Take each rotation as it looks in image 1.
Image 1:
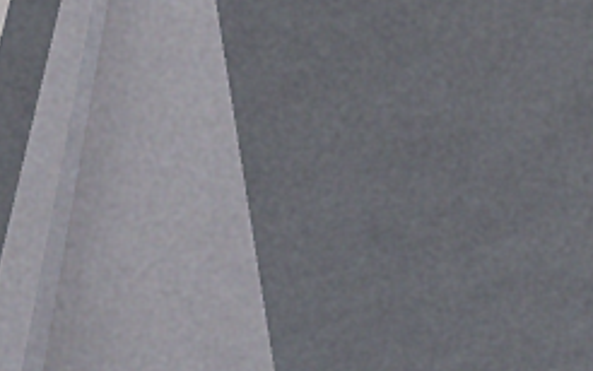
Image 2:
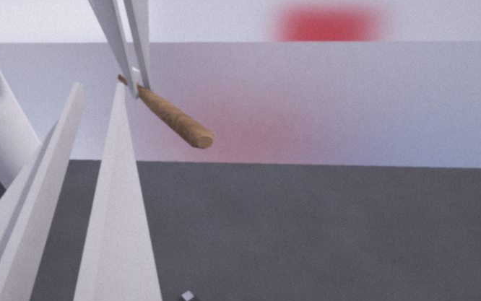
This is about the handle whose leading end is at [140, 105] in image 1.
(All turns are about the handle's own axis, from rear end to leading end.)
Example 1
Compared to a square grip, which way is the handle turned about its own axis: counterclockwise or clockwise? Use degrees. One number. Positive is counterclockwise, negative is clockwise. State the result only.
29.5

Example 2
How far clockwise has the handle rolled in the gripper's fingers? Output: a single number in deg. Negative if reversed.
-29.5
